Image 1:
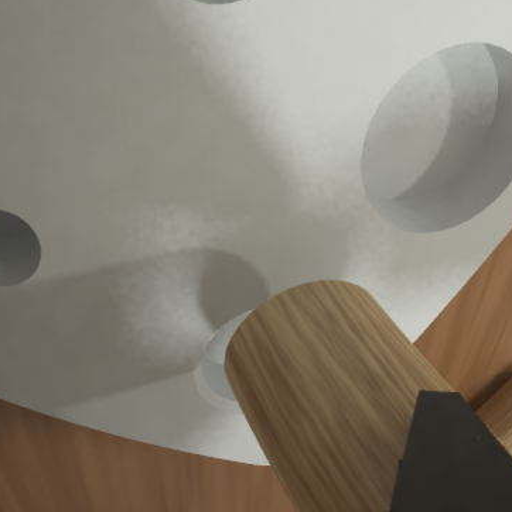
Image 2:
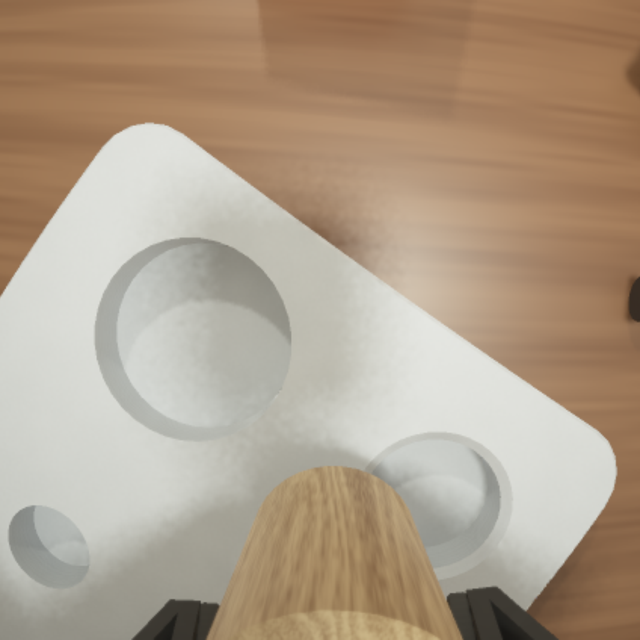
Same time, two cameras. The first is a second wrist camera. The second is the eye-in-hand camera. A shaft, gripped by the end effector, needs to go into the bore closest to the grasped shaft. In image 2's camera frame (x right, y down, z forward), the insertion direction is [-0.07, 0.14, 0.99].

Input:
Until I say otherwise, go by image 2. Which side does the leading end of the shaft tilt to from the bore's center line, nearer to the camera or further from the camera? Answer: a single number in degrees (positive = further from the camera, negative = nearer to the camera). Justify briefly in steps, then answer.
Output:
If it were straight, the shaft would be seen about 23° from end-on
It's seen about 20° from end-on
Its tail end leans 23 - 20 = 3° nearer to the camera, so its leading end points further from the camera
So: 3
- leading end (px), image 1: (300, 339)
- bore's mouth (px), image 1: (271, 363)
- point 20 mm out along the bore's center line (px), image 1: (311, 437)
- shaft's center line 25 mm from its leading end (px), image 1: (377, 452)
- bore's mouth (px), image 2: (433, 509)
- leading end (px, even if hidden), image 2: (334, 538)
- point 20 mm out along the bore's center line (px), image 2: (452, 547)
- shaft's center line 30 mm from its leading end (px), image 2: (334, 614)
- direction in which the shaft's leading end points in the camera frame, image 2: [-0.07, 0.18, 0.98]
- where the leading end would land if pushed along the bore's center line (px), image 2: (334, 513)
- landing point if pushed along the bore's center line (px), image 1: (273, 290)
